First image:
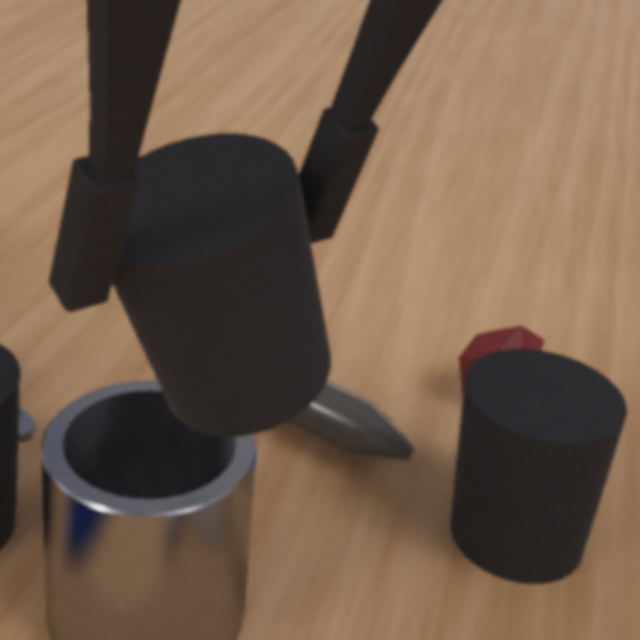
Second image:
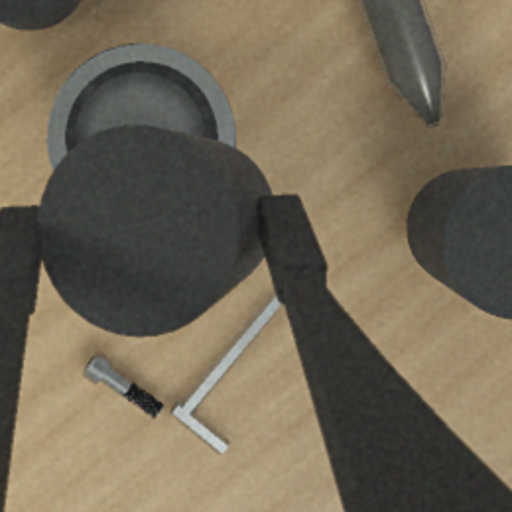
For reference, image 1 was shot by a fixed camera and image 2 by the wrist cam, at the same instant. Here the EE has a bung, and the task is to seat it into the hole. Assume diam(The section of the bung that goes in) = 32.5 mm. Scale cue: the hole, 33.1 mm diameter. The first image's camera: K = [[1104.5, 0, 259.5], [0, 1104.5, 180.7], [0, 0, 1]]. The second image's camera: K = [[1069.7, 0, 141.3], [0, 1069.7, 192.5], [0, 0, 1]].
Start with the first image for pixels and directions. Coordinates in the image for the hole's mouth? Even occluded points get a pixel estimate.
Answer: (150, 440)
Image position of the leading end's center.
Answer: (247, 371)
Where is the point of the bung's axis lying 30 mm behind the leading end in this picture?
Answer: (206, 240)
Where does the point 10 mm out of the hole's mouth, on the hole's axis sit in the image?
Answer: (151, 397)
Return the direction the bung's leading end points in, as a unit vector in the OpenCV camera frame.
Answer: [0.22, 0.80, 0.56]
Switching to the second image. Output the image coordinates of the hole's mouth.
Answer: (141, 138)
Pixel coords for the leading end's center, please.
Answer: (199, 215)
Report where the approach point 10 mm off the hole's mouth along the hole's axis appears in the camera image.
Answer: (142, 138)
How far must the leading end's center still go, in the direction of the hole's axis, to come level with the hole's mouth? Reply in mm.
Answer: 21.6 mm
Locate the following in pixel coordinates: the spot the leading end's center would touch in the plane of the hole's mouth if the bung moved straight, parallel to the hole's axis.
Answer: (193, 208)
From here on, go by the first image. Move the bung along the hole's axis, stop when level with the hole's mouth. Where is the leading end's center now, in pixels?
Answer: (241, 468)
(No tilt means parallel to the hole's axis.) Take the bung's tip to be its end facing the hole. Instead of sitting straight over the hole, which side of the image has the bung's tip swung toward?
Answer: Right
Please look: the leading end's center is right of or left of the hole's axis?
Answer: right
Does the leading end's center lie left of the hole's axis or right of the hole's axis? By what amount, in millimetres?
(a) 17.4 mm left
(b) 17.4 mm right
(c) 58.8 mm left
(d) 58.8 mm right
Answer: b
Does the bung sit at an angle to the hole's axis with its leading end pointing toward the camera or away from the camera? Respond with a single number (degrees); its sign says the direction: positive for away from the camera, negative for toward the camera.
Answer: +10
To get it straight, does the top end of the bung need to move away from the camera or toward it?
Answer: Away
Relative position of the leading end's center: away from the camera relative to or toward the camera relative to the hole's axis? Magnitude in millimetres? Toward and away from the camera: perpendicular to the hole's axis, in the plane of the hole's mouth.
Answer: toward, 7.1 mm
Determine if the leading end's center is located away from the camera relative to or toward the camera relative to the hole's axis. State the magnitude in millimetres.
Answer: toward, 7.1 mm
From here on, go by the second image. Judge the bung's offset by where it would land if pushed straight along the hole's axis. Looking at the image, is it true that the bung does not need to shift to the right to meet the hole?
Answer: Yes
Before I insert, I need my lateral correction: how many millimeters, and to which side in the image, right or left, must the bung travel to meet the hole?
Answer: 11.1 mm, left
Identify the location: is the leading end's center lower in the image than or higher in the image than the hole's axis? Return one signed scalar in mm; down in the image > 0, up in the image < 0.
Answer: +15.1
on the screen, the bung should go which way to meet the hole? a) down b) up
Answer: b
